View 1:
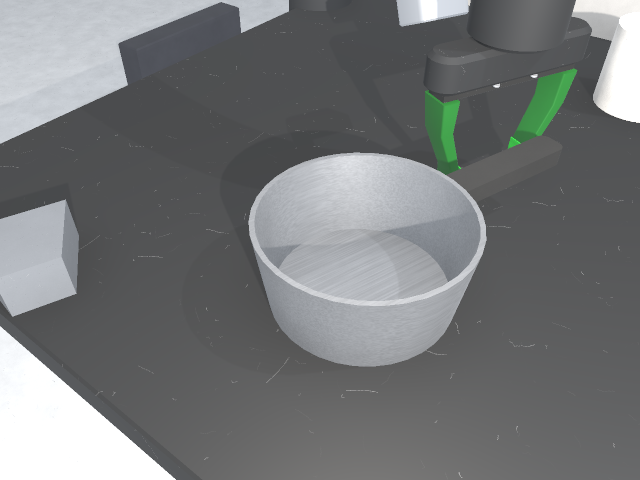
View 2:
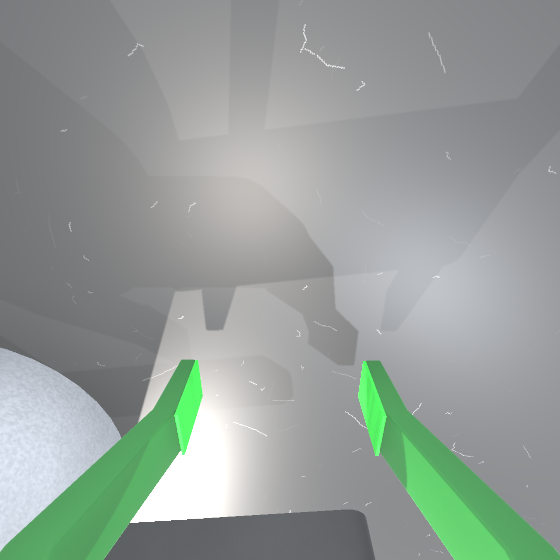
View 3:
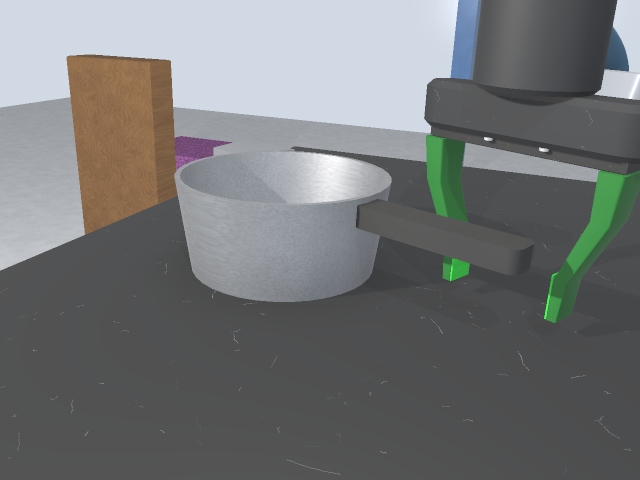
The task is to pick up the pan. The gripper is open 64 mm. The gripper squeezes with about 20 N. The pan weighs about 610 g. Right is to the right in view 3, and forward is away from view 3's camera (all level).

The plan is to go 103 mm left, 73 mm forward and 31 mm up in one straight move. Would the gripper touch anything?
Yes
